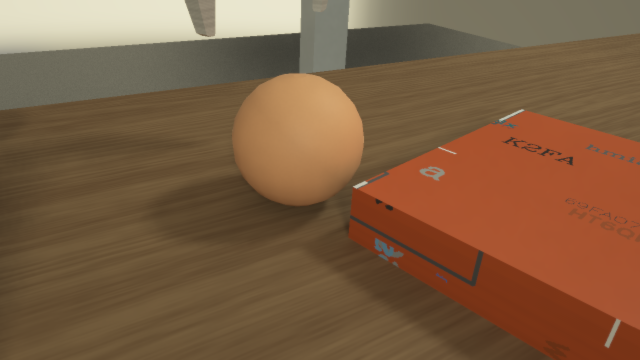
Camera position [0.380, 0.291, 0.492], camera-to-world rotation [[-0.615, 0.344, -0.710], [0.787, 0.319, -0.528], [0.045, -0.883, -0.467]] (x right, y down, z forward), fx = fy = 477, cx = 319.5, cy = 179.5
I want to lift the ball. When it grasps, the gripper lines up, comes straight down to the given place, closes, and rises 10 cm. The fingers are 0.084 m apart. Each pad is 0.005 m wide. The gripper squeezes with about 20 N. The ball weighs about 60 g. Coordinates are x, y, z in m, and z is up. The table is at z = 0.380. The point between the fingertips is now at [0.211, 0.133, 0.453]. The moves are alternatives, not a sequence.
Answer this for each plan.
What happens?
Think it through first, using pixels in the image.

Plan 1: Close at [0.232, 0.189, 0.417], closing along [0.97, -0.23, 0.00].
Open fingertips: [247, 164] and [406, 119]
Their height above the table: 0.037 m
Way in: clear.
The fingers overlap it by 0.013 m from their tips.
They meet a corner or a slope.
That's too steep for friction to hold.
Answer: It slips out as the fingers close.

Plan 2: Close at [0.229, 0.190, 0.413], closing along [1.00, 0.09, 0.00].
Open fingertips: [281, 185] and [386, 118]
Their height above the table: 0.033 m
Way in: clear.
The fingers overlap it by 0.016 m from their tips.
They only catch its edge, so the first finger pushes it aside.
Answer: A finger catches its edge, and pushes it aside.
